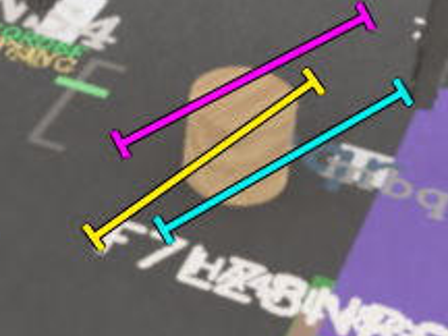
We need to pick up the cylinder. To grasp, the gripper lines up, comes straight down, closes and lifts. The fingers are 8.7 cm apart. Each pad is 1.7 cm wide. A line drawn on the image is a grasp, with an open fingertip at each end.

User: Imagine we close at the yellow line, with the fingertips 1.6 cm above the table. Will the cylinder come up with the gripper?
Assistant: Yes.
